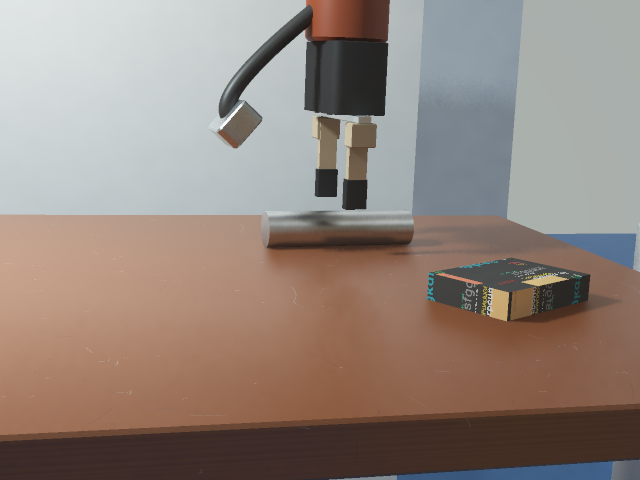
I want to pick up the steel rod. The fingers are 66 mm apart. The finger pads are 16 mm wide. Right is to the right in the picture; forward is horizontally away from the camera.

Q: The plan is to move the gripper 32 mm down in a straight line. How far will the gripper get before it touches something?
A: All the way
